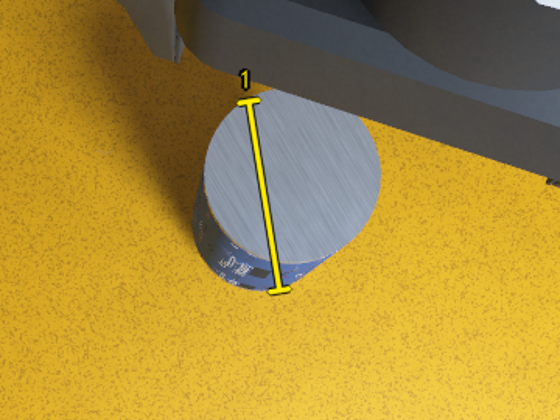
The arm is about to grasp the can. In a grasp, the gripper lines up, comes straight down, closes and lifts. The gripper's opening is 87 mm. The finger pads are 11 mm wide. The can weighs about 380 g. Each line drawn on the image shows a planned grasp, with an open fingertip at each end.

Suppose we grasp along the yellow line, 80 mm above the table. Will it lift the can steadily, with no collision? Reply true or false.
true
